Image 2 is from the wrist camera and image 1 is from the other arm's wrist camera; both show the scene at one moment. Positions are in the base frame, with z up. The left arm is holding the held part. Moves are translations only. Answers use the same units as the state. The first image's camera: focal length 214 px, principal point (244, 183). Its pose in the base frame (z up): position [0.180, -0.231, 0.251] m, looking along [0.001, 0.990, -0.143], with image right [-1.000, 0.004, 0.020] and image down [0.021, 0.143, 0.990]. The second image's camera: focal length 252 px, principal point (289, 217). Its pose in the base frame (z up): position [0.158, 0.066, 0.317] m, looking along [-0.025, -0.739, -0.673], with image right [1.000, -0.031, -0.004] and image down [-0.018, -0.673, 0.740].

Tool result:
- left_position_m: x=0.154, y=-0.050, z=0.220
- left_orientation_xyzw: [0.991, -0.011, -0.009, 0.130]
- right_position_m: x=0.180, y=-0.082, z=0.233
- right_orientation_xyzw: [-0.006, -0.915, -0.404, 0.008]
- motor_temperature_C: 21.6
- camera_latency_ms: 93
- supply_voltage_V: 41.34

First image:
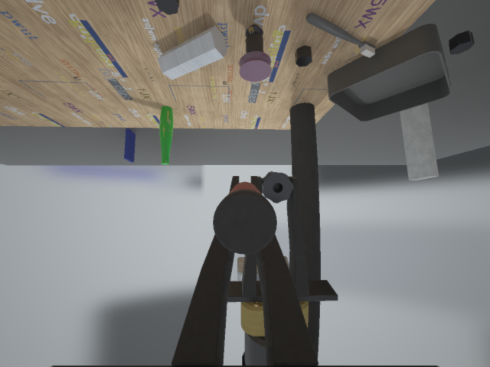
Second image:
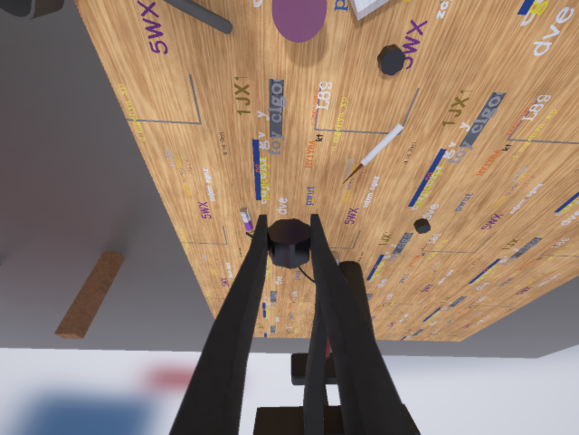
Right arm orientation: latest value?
[-0.006, -0.915, -0.404, 0.008]

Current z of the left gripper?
0.220 m

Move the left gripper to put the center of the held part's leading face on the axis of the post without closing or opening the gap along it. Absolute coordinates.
x=0.180, y=-0.050, z=0.218
